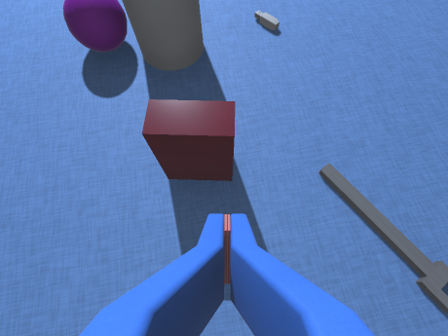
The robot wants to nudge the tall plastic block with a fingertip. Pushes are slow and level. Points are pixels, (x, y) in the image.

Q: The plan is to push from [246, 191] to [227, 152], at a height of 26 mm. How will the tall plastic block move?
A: It slides, and turns counterclockwise by about 35° (seen from above).
